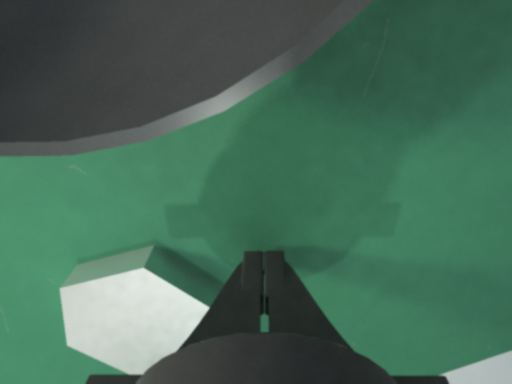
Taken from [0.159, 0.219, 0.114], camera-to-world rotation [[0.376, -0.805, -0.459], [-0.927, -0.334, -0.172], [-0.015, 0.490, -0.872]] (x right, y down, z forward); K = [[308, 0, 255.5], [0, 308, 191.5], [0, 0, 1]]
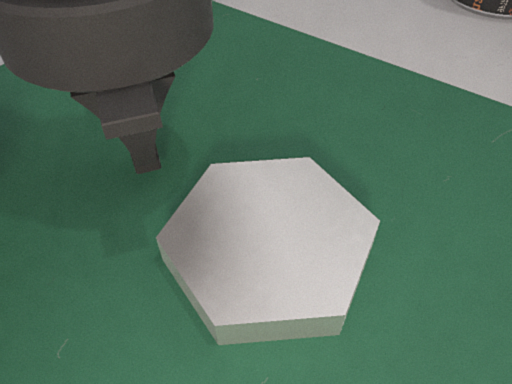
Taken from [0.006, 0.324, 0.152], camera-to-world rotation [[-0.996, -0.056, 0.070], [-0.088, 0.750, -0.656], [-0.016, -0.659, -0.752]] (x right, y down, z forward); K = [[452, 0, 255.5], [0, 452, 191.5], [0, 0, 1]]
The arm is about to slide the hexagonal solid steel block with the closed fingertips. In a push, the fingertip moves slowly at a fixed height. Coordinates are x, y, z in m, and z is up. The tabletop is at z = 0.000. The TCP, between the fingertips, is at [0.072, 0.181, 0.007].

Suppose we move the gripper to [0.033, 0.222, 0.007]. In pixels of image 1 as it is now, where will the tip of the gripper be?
[156, 291]

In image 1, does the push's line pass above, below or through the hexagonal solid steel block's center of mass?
Above it

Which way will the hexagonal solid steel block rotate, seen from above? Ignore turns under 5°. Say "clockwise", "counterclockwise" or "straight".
counterclockwise

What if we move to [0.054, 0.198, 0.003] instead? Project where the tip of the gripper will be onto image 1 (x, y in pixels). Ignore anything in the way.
[217, 270]

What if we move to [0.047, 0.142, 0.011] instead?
[316, 323]
